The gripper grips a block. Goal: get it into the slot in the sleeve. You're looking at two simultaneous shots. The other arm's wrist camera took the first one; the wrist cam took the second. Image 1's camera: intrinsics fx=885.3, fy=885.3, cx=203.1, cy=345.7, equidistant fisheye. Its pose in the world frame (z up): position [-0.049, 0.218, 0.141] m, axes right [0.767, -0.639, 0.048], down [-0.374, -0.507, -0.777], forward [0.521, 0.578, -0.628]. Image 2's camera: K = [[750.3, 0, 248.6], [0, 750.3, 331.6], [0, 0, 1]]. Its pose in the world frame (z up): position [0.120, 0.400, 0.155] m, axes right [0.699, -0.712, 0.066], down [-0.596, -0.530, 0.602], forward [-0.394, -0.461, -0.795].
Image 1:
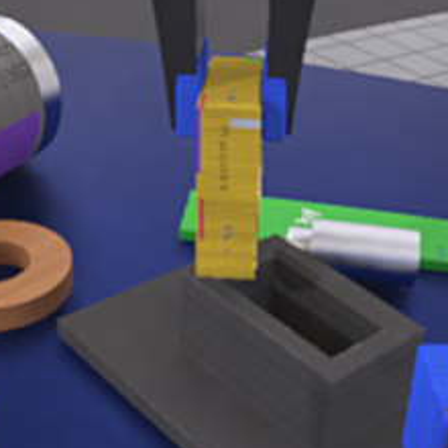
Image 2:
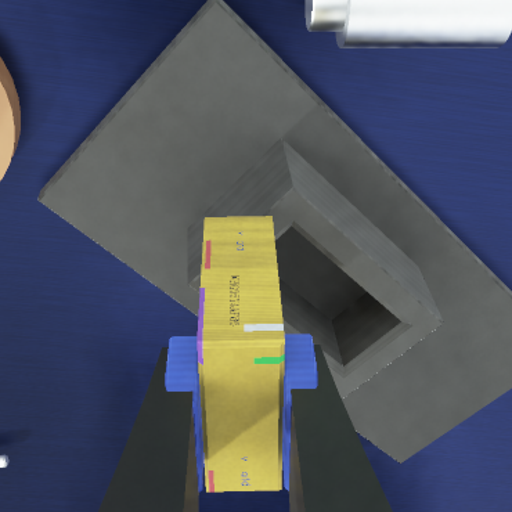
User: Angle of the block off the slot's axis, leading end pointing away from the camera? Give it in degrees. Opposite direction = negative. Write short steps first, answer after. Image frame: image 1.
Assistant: If it were straight, the block would be seen about 58° from end-on
It's seen about 60° from end-on
Its back end leans 60 - 58 = 2° further from the camera, so its leading end points nearer to the camera
=> -2

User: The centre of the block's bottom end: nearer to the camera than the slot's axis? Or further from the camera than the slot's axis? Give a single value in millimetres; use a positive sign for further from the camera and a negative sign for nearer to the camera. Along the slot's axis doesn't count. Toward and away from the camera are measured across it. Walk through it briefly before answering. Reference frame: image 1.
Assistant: Image 1: leading end at (229, 244), slot at (301, 298)
Image 2: leading end at (239, 285), slot at (320, 305)
Let g be the gap along the axis, d the offset away from image 1's camera, and s the offset to the right in image 1
s ≈ -17.2 mm
In image 1 it looks 9.9 mm out along the axis: 0.82 g + 0.58 d + 0.03 s = 9.9
In image 2 it looks -7.4 mm out along the axis: 0.59 g - 0.78 d + 0.22 s = -7.4
Solving: g = 6.1 mm, d = 9.3 mm
=> 9.3

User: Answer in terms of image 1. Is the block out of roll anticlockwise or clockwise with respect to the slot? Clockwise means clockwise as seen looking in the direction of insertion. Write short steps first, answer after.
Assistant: Across its leading end, its midline runs from (206, 243) to (253, 245)
Matched to the slot, that would run from (211, 251) to (247, 236)
So it's rolled about 45° clockwise
=> Clockwise

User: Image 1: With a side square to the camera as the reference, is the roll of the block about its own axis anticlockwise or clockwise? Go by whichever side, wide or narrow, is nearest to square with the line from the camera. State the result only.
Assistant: Clockwise

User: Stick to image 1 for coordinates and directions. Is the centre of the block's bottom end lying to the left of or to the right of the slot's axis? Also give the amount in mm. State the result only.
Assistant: Left, 17.2 mm

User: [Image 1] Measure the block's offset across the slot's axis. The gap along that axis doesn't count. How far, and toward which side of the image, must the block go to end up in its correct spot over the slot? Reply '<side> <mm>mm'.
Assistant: right 17.2mm
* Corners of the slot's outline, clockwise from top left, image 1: (221, 274), (275, 251), (385, 323), (332, 353)
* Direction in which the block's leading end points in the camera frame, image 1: [-0.01, 0.80, 0.60]
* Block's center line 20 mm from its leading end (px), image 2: (241, 347)
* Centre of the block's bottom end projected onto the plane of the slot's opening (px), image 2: (238, 268)
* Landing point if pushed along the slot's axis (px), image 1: (228, 266)
